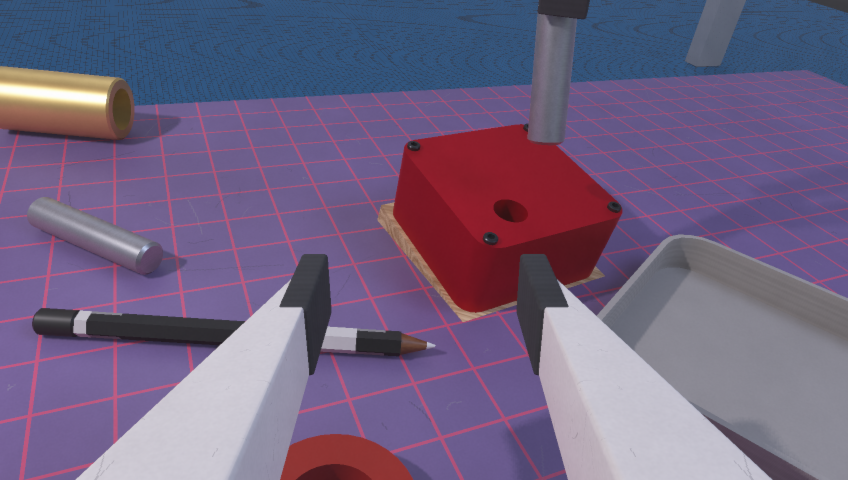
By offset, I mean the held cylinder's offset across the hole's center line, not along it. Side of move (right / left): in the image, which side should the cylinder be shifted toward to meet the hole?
Left
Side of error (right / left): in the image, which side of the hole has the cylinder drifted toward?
Right
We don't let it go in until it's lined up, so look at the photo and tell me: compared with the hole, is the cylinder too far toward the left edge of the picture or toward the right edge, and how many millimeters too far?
Toward the right edge, 4.1 mm
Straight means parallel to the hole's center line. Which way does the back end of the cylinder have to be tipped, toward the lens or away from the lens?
Toward the lens
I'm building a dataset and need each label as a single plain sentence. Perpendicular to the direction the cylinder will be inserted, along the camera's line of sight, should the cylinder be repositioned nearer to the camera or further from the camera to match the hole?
It should be repositioned nearer to the camera.
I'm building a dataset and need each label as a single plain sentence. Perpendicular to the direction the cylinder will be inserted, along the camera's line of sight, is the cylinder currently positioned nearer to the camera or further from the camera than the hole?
It is positioned further from the camera.
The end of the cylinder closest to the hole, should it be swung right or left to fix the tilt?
It should be swung left.
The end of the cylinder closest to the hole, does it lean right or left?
It leans right.
